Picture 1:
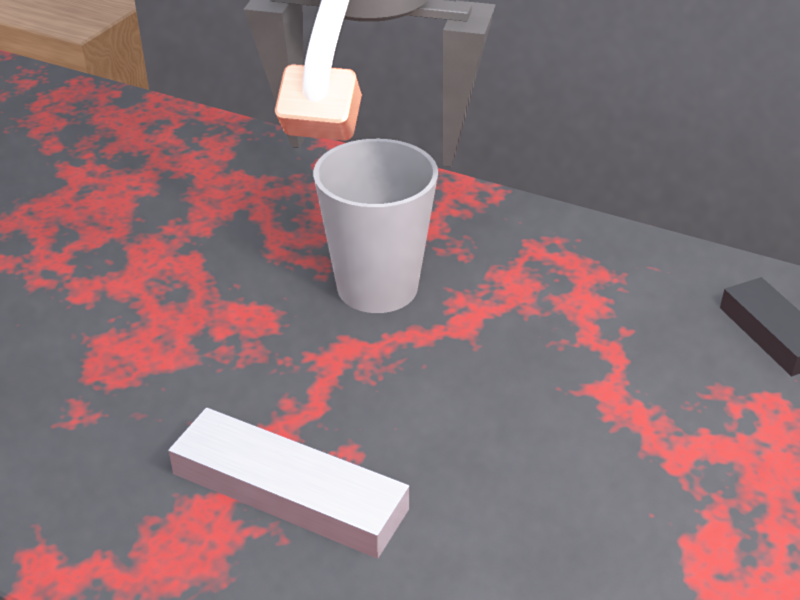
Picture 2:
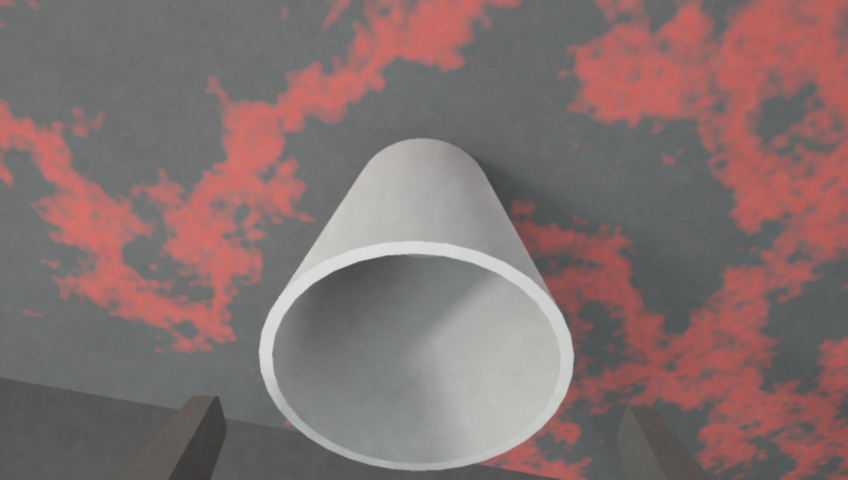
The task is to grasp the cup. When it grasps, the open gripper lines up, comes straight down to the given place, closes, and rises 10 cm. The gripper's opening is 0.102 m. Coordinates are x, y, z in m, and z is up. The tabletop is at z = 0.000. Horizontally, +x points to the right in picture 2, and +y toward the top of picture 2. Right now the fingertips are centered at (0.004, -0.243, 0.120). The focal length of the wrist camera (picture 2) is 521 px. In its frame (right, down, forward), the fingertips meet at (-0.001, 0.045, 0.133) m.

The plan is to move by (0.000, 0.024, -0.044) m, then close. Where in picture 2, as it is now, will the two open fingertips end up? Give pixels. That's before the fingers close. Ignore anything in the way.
(257, 242) and (594, 250)

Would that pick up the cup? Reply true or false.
true
